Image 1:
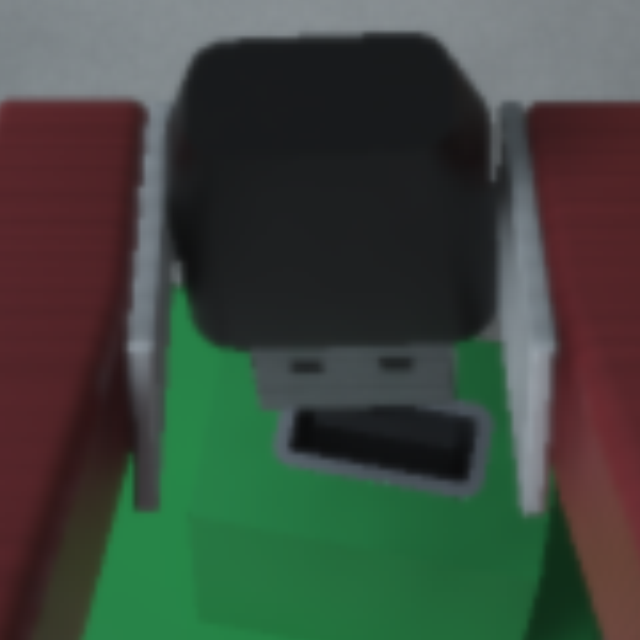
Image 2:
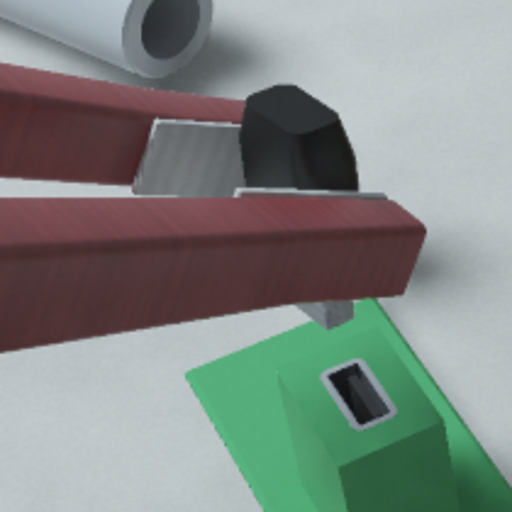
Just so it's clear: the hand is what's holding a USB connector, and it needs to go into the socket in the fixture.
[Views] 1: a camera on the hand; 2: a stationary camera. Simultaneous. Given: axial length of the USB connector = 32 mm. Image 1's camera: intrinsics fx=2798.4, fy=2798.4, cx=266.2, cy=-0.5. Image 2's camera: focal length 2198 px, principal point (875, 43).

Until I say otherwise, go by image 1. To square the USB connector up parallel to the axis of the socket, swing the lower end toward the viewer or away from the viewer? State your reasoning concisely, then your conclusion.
Lower end at (357, 375)
30 mm back along its center line: (321, 111)
If it were straight, that would be at (371, 163)
The difference has a component of 50.8 px away from the viewer
At about 17.17 px/mm, that's 50.8 / 17.17 = 3.0 mm
Its top leans asin(3.0 / 30) = 6° that way, so its lower end points toward the viewer
Answer: Away
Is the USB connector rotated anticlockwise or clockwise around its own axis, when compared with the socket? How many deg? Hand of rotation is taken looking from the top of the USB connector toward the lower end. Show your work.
Across its lower end, its midline runs from (260, 378) to (455, 372)
Matched to the socket, that would run from (262, 362) to (454, 389)
So it's rolled about 11° anticlockwise
Answer: 11° anticlockwise
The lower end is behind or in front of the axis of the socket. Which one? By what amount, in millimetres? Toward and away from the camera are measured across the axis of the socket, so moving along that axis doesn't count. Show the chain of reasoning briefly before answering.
Image 1: lower end at (357, 375), socket at (383, 434)
Image 2: lower end at (318, 307), socket at (358, 394)
Let g be the gap along the axis, d the offset away from image 1's camera, and s the offset to the right in image 1
s ≈ -1.9 mm
In image 1 it looks 3.4 mm out along the axis: 0.35 g + 0.94 d + 0.01 s = 3.4
In image 2 it looks 12.8 mm out along the axis: 0.73 g + 0.24 d - 0.64 s = 12.8
Solving: g = 16.7 mm, d = -2.6 mm
Answer: 2.6 mm in front
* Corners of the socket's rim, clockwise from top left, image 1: (300, 385), (479, 418), (467, 484), (286, 451)
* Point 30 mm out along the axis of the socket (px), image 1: (399, 253)
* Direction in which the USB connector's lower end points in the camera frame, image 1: [0.09, 0.57, 0.81]
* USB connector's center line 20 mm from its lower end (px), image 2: (301, 183)
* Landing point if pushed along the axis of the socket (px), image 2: (336, 394)
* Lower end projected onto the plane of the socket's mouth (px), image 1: (351, 467)
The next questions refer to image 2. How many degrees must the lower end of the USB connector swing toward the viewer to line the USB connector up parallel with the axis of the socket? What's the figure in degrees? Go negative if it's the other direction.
-7
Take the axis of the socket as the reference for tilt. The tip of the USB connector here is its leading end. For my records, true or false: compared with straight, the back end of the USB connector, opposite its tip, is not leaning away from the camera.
False
